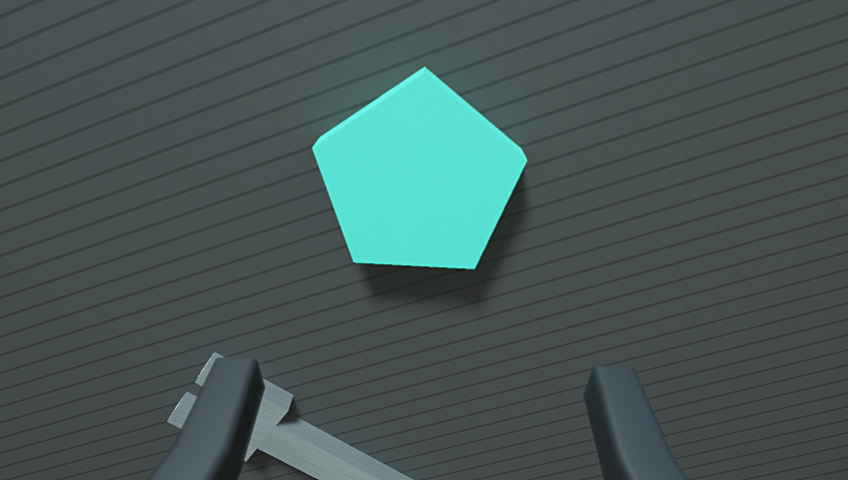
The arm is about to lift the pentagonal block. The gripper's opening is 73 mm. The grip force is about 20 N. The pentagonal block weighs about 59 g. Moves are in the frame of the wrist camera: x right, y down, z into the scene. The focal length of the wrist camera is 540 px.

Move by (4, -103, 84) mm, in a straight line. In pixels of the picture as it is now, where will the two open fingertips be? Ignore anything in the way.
(337, 48) and (530, 52)

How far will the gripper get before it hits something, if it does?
About 128 mm
